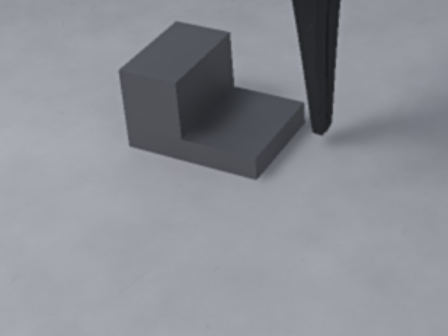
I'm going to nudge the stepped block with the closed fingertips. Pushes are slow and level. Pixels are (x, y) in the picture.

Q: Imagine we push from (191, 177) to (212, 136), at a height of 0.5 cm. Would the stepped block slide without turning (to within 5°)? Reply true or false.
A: false
